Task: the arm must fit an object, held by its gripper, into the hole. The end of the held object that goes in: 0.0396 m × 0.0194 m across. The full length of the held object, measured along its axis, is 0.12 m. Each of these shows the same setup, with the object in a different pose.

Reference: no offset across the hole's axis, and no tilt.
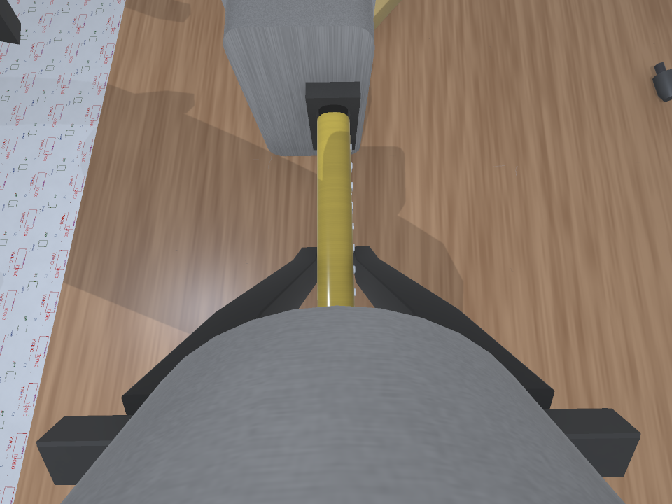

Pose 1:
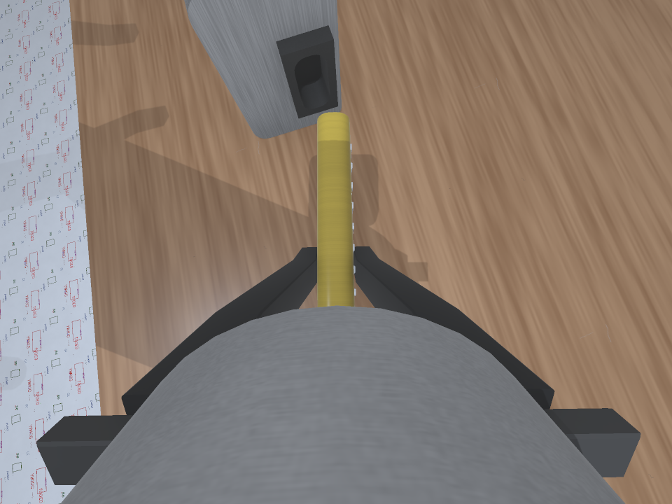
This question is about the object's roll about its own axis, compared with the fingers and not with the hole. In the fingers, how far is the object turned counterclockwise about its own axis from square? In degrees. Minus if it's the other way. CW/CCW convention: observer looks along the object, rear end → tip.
0
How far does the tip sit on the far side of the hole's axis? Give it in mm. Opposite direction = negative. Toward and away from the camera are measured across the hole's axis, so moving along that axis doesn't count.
6.8
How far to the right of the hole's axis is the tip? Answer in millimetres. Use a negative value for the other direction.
2.0
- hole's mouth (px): (313, 84)
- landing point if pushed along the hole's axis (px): (319, 91)

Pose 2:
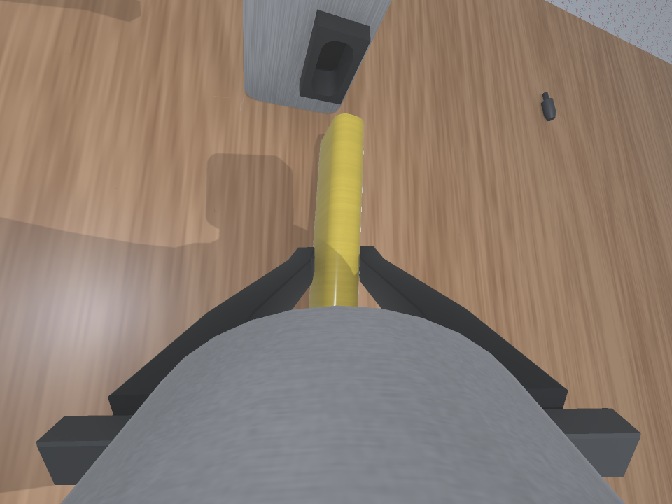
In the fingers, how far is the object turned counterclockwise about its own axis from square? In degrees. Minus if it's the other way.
-21
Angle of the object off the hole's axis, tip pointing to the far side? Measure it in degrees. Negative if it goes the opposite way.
1
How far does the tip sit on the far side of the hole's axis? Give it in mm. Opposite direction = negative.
10.7
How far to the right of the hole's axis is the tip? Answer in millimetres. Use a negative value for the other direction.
4.3
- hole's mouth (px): (331, 71)
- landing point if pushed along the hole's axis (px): (338, 84)

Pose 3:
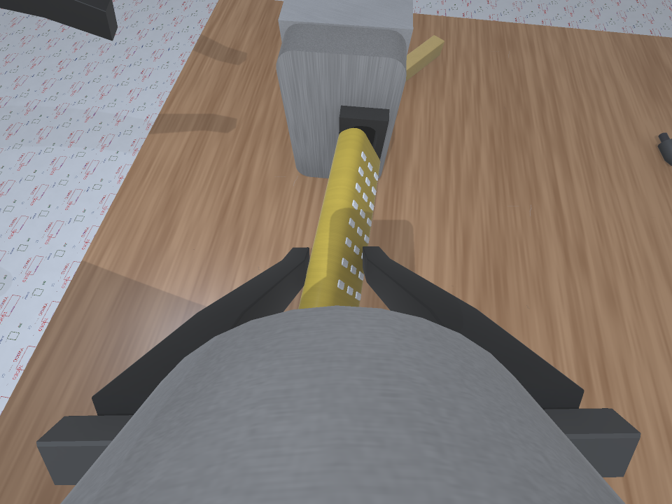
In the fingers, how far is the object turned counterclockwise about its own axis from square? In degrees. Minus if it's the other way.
30
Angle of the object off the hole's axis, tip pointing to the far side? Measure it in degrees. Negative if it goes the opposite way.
1
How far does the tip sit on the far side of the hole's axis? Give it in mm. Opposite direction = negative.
-0.1
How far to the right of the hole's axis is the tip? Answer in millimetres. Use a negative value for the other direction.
0.0
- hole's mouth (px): (360, 149)
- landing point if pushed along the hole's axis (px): (360, 149)

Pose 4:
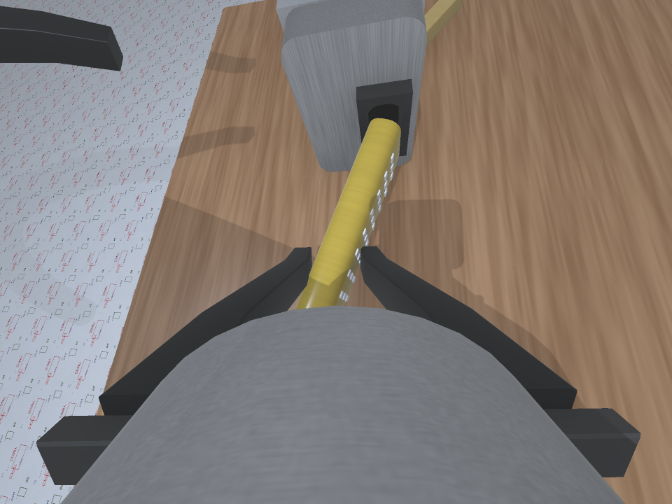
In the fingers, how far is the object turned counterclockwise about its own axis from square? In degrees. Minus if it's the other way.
11
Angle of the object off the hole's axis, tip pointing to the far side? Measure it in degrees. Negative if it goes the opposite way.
-4
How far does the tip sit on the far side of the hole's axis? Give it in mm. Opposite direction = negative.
3.2
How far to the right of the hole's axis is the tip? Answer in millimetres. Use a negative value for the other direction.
0.2
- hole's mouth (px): (384, 131)
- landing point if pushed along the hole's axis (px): (384, 135)

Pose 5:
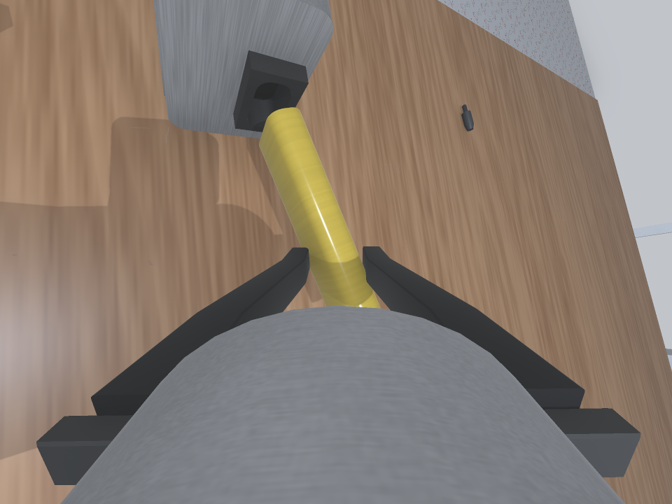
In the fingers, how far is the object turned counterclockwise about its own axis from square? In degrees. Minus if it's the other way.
-27
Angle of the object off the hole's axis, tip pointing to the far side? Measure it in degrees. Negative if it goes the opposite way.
-6
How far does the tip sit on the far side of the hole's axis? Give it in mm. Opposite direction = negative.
-4.7
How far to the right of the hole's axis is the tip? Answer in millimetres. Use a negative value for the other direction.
3.7
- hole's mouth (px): (268, 107)
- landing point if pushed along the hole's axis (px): (274, 102)

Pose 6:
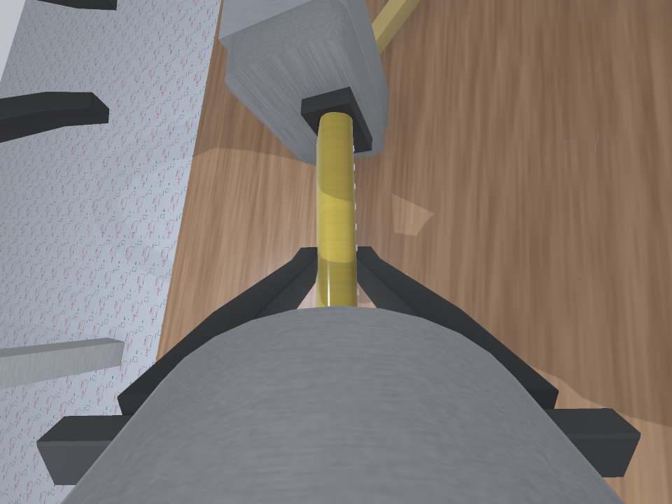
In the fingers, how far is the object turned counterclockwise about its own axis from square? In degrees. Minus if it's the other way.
-9
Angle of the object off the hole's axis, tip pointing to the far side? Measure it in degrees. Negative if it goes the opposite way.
1
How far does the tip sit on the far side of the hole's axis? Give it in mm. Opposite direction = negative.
-4.6
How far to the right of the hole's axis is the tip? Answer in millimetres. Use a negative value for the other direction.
-4.2
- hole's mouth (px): (339, 134)
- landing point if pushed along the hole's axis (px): (333, 129)
